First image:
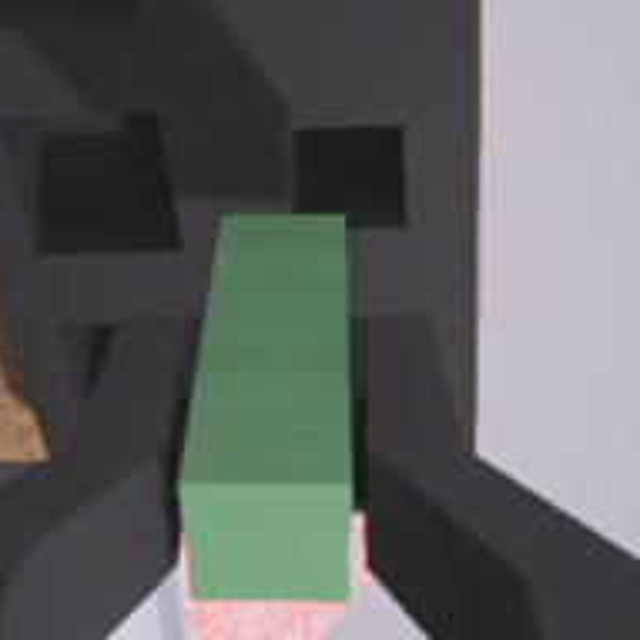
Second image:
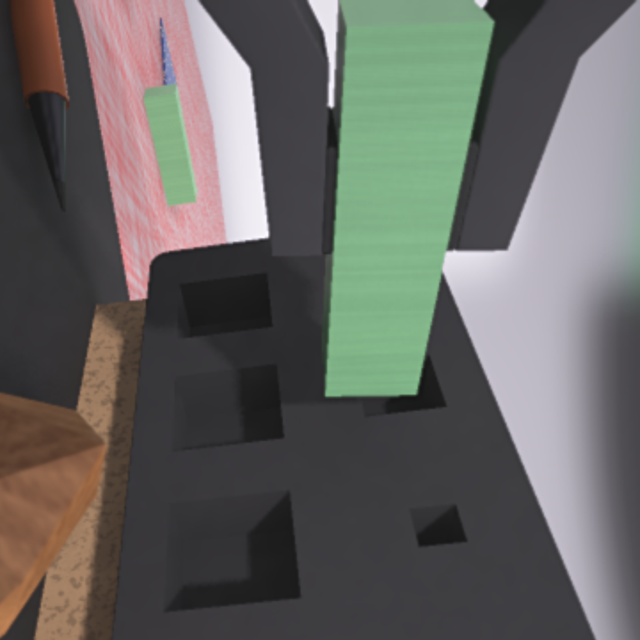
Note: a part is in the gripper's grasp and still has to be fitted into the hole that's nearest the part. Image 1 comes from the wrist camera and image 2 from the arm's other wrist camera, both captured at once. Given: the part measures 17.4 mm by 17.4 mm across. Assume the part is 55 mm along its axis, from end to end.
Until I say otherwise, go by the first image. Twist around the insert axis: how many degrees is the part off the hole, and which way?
4°, clockwise
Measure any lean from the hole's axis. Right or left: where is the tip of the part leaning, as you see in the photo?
left
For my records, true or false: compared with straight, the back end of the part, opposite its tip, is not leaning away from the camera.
True
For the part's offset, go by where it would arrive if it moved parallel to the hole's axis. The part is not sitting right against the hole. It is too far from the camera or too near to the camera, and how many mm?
Too far from the camera, by 8.9 mm.
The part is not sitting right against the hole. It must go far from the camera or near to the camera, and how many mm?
Near to the camera, by 8.9 mm.
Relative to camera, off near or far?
Far
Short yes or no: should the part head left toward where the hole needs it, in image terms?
No
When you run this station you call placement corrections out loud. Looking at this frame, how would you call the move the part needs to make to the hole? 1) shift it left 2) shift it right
2
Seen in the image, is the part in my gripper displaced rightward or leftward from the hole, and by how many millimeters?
Leftward, 7.0 mm
